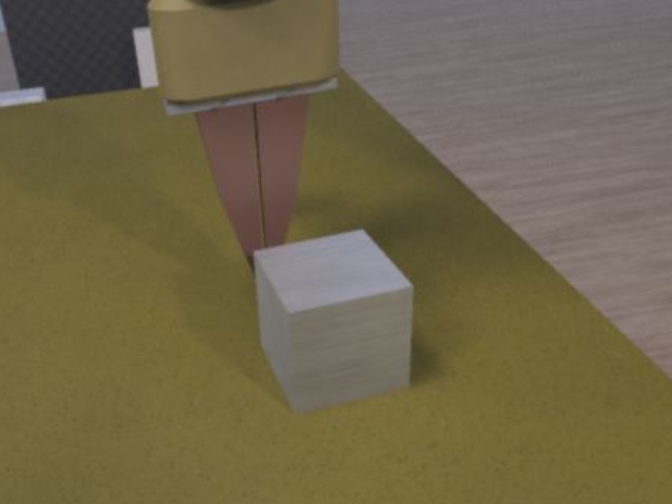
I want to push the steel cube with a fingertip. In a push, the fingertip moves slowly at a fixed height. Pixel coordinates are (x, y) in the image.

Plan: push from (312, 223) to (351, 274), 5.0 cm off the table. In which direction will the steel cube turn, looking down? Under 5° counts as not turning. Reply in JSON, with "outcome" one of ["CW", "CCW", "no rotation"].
{"outcome": "CW"}
